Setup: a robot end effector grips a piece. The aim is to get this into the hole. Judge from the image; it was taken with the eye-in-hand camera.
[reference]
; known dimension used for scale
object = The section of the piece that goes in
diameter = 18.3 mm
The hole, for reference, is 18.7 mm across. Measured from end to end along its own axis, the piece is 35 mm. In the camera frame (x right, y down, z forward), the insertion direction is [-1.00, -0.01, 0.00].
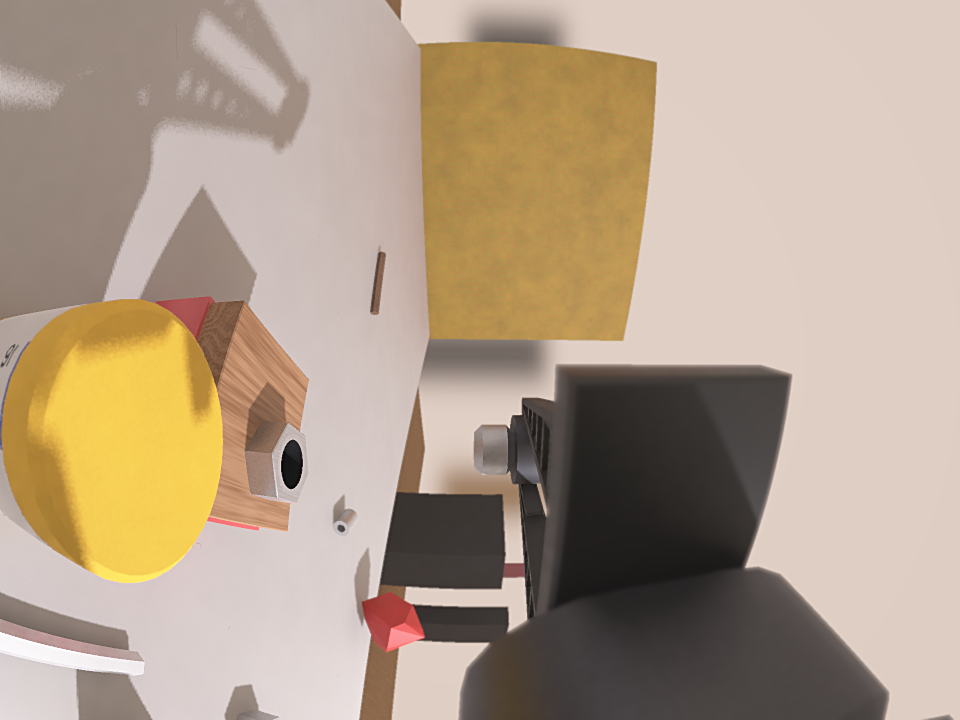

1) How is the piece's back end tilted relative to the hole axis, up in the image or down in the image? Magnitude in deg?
0°

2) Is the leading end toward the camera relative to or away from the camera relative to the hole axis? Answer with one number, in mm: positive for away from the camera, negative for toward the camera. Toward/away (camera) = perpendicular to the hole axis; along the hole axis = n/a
5

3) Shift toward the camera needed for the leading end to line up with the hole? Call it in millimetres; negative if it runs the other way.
5
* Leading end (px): (474, 449)
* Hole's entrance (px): (292, 464)
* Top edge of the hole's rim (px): (293, 439)
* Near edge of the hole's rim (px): (280, 464)
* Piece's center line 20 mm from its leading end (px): (529, 449)
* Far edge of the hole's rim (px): (302, 464)
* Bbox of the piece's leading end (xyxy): [473, 432, 474, 467]
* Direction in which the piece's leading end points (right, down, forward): [-1.00, -0.01, -0.04]
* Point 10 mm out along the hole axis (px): (316, 466)
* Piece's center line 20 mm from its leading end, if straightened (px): (529, 449)
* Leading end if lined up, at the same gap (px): (473, 474)
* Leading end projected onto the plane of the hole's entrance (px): (299, 442)
